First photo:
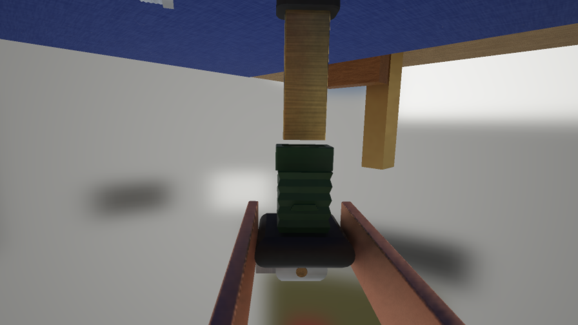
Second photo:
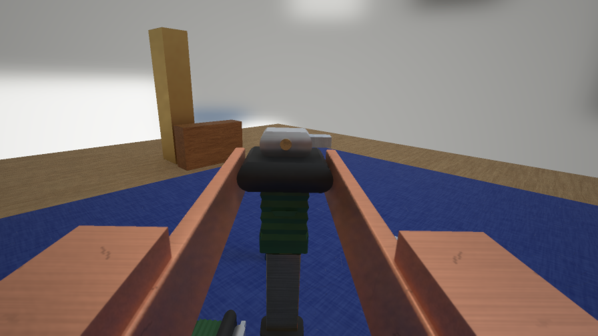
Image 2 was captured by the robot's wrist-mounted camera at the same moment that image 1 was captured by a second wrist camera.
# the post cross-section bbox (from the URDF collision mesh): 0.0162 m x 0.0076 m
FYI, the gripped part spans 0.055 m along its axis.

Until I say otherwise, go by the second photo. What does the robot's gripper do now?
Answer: It's lined up and straight, so push it straight on.
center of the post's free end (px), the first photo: [303, 139]
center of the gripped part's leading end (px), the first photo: [303, 145]
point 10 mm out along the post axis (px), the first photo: [302, 164]
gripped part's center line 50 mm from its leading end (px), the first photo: [300, 262]
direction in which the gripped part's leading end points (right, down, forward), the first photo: [0.01, -0.99, -0.16]
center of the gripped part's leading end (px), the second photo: [283, 245]
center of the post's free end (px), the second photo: [283, 249]
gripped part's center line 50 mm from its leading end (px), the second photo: [285, 142]
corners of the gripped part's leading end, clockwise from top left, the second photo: [261, 237], [305, 238], [307, 254], [259, 253]
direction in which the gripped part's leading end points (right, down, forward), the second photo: [-0.03, 0.95, 0.31]
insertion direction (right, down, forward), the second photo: [-0.03, 0.95, 0.31]
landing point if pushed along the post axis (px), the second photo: [283, 249]
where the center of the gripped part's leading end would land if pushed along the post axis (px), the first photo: [303, 139]
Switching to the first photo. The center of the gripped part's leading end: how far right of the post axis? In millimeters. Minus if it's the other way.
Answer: 0.0
